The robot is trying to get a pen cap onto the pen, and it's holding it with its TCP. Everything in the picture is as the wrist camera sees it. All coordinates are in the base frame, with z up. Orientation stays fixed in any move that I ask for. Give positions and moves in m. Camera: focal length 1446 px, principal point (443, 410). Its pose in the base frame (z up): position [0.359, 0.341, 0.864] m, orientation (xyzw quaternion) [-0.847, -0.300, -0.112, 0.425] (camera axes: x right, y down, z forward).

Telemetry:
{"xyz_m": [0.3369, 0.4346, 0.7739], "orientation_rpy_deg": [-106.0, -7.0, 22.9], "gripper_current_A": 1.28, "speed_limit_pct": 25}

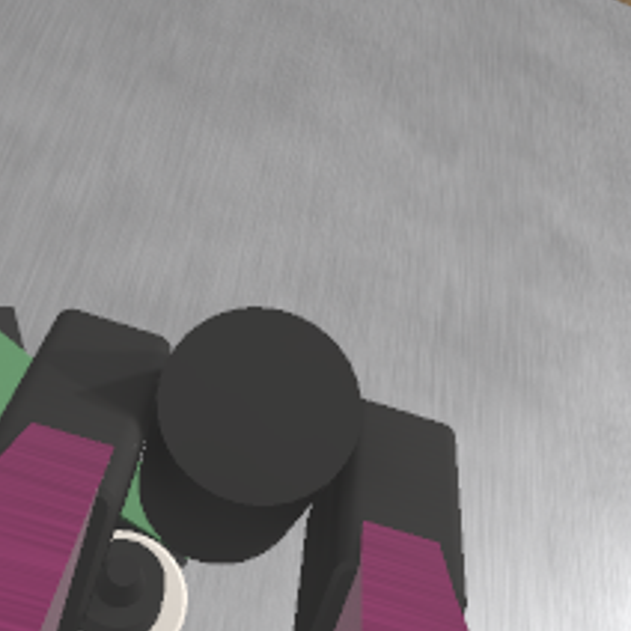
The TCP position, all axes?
[0.3369, 0.4346, 0.7739]

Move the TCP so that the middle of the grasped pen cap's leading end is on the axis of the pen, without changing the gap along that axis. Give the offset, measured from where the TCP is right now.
[-0.0038, -0.0072, -0.0039]
